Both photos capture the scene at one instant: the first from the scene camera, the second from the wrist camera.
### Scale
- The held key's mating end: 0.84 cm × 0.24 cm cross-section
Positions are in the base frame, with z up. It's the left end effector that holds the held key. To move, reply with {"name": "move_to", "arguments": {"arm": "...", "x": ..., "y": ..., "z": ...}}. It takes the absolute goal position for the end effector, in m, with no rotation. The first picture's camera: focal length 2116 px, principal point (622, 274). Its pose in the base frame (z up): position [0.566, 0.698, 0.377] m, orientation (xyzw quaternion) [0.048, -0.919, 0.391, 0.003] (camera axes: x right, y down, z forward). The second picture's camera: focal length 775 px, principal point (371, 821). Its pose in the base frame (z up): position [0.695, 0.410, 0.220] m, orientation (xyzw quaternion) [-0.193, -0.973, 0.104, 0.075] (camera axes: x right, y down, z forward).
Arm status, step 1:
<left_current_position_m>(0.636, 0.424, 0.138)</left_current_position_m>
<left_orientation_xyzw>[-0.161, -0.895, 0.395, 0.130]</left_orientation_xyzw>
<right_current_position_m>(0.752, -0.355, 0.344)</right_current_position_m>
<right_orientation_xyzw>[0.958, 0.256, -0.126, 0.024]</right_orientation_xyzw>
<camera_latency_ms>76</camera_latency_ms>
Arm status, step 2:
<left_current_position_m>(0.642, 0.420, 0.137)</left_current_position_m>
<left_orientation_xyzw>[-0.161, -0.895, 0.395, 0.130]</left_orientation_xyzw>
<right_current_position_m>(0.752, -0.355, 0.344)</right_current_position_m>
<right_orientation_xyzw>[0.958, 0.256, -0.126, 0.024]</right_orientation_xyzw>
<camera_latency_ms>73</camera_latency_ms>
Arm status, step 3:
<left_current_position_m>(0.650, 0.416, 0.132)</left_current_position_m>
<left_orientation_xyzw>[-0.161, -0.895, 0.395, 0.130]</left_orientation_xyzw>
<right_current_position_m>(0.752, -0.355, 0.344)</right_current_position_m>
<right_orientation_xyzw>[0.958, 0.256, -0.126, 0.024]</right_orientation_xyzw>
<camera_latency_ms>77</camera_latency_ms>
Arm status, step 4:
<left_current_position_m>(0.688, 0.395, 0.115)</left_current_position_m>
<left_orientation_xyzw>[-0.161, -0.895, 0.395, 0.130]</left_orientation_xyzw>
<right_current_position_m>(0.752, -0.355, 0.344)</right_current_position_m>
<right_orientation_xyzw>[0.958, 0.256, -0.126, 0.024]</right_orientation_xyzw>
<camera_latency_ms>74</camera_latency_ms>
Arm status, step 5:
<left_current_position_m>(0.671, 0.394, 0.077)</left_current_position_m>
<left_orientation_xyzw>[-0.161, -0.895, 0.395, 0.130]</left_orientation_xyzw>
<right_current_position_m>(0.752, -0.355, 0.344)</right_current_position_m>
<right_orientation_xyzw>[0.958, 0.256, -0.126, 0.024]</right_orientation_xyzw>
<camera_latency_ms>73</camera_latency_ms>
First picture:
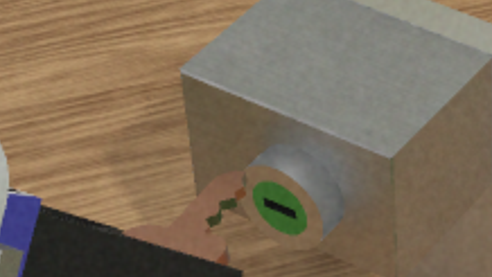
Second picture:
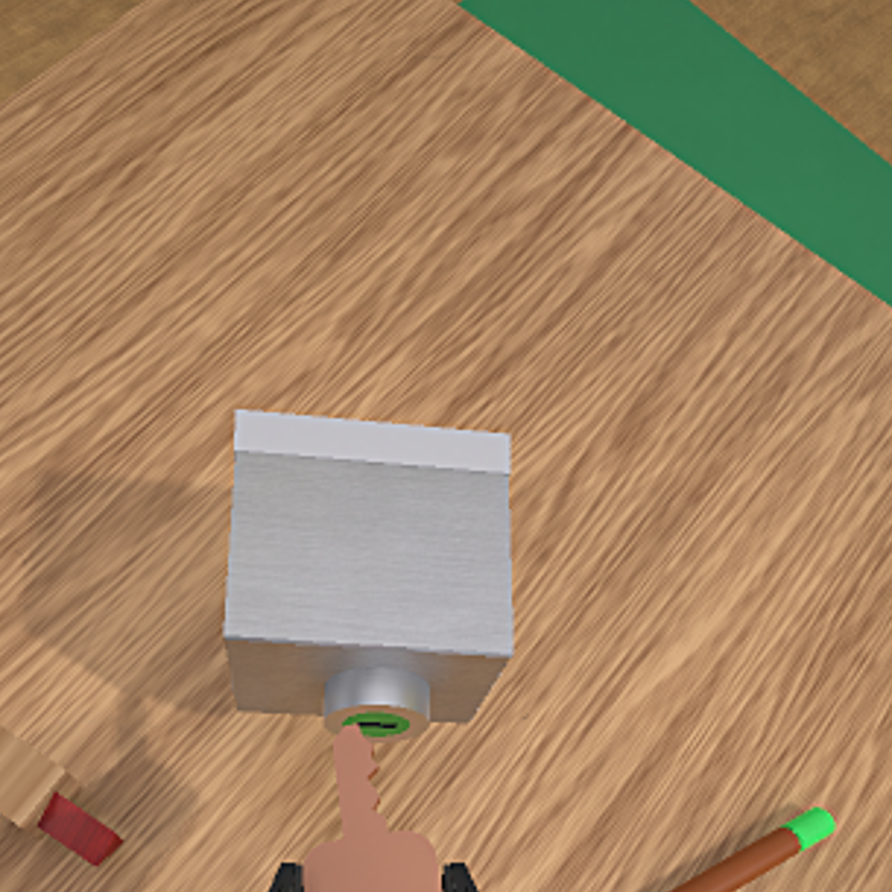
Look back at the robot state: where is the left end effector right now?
(0.671, 0.394, 0.077)
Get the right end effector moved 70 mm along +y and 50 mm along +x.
{"name": "move_to", "arguments": {"arm": "right", "x": 0.802, "y": -0.285, "z": 0.344}}
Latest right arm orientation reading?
[0.958, 0.256, -0.126, 0.024]
